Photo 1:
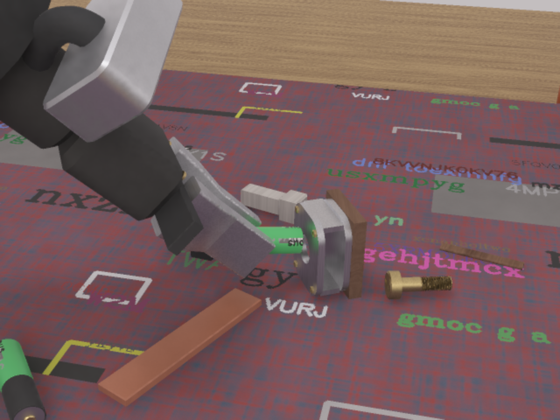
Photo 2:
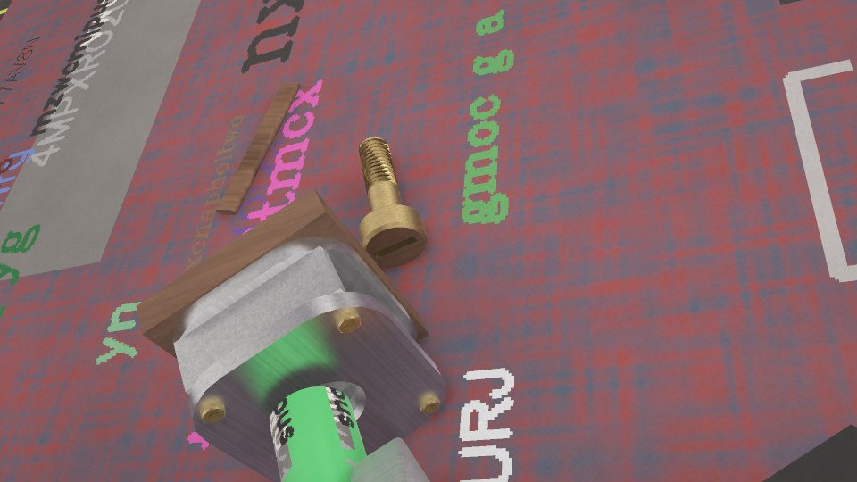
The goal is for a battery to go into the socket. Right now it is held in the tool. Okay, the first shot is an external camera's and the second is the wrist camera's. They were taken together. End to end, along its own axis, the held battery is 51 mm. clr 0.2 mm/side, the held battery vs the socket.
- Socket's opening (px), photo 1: (304, 248)
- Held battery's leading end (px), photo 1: (299, 240)
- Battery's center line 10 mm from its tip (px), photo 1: (281, 240)
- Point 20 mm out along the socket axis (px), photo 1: (268, 253)
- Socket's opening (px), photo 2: (322, 413)
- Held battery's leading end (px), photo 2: (310, 414)
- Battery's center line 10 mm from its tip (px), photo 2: (322, 459)
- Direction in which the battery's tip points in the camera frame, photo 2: [-0.30, -0.58, 0.76]
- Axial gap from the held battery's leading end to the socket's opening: 3 mm
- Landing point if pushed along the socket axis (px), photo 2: (306, 402)
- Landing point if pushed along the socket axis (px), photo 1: (304, 239)
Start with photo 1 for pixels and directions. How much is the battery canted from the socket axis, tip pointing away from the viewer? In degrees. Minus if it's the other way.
1
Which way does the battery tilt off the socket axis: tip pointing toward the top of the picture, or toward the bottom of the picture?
Down
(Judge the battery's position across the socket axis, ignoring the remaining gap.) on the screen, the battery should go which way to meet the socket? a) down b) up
a
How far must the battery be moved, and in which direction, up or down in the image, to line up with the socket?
5 mm down
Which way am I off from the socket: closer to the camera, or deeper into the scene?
Closer to the camera.
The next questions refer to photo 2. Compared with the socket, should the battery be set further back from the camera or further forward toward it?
Further back
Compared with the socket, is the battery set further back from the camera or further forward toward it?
Further forward
